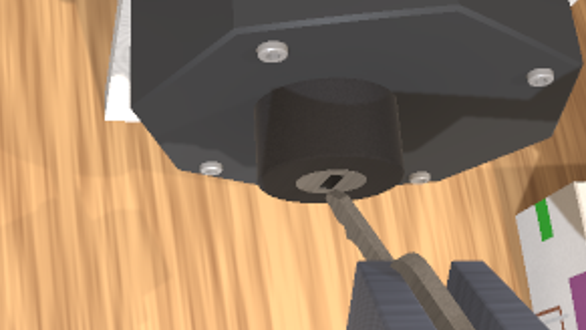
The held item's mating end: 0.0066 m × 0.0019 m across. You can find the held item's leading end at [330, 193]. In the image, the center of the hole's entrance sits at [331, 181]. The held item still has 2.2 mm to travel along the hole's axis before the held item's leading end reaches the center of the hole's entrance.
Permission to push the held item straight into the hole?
Not yet. Tilt the held item's back end 30° to the left and 6° further from the camera, pivoting on its tip. Twist it 4° clockwise, as seen from its back end. Then guide it straight in.
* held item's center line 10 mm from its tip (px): [362, 238]
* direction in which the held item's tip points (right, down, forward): [-0.46, -0.77, 0.44]
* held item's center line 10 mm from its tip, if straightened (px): [334, 249]
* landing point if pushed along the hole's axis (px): [329, 181]
